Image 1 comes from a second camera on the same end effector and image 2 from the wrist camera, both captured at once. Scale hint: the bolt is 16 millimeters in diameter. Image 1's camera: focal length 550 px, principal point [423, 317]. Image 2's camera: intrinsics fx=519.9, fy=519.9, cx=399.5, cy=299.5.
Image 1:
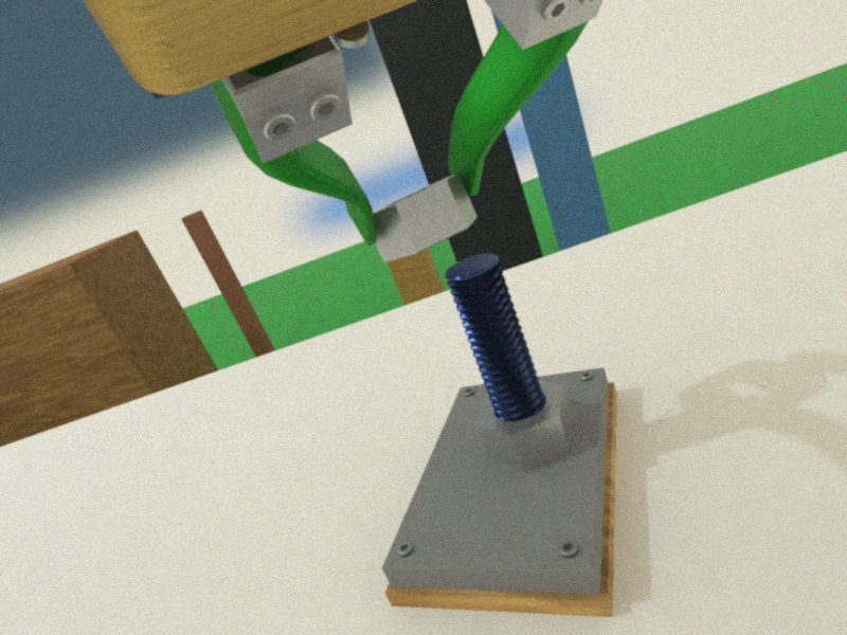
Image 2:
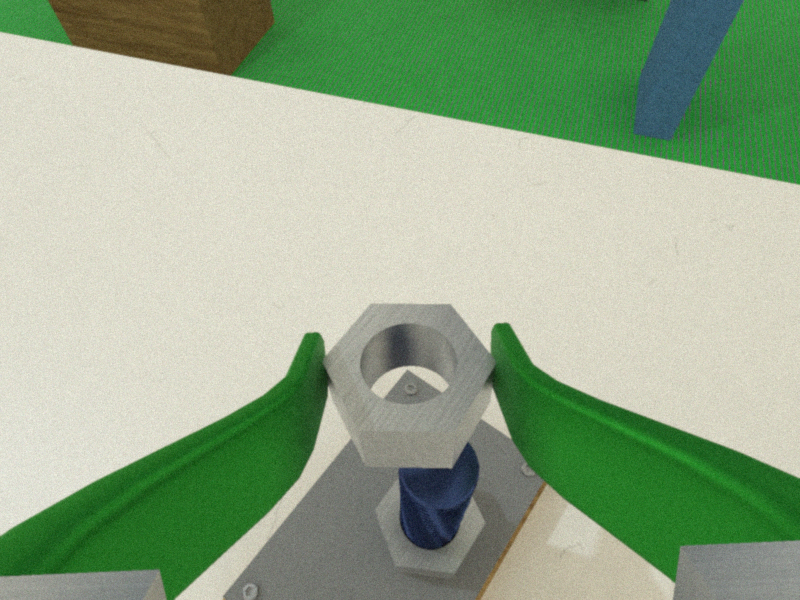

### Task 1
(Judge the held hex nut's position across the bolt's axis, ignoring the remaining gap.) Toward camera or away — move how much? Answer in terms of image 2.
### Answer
8.7 mm toward the camera.

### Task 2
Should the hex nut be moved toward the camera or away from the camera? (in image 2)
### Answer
toward the camera

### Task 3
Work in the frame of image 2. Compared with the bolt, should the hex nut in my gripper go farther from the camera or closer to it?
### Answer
It should go closer to the camera.

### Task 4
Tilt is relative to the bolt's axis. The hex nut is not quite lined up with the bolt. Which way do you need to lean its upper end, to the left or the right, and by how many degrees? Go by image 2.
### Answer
To the right, 2.7°

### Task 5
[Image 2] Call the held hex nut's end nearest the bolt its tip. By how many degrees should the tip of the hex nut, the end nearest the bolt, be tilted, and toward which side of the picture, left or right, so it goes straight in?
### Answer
2.7° to the left

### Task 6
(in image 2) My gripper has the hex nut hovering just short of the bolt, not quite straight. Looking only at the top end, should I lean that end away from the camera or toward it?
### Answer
Toward the camera.

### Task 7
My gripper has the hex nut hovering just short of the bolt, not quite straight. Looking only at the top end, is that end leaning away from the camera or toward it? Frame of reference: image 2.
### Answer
Away from the camera.

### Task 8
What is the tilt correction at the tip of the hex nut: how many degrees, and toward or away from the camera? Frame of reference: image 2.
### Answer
7.4° away from the camera

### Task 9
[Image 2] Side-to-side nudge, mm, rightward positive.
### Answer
6.5 mm

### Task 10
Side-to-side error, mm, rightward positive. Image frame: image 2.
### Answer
-6.5 mm

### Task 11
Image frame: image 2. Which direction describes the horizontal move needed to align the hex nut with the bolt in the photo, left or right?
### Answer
Right
